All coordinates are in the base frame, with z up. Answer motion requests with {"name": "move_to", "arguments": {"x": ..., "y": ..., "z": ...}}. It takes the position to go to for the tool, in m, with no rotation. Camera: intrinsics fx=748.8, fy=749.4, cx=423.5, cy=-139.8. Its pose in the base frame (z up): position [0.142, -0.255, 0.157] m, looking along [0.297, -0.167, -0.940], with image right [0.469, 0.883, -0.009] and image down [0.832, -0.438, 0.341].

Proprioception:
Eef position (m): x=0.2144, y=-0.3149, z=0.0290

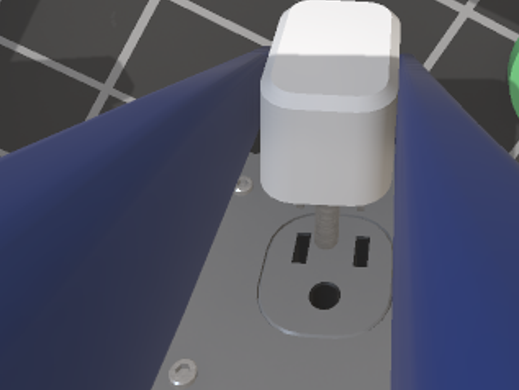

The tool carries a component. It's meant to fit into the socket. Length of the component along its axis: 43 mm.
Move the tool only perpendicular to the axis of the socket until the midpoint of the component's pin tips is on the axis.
{"name": "move_to", "arguments": {"x": 0.2148, "y": -0.3143, "z": 0.0341}}
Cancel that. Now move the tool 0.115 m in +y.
{"name": "move_to", "arguments": {"x": 0.2144, "y": -0.1999, "z": 0.0290}}
